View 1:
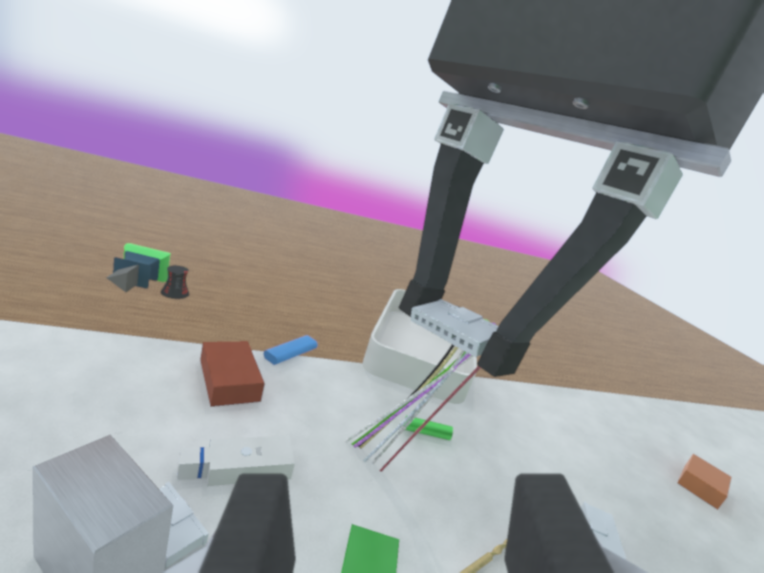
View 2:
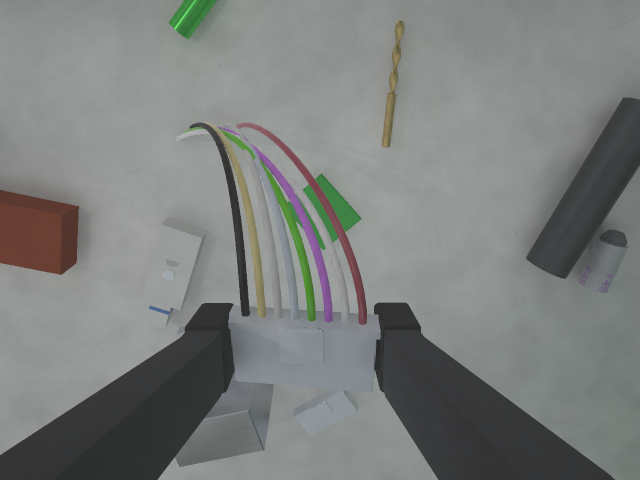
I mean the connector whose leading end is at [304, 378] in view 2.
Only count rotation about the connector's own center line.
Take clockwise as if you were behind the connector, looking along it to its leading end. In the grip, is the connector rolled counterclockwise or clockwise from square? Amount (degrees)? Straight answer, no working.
7 degrees clockwise
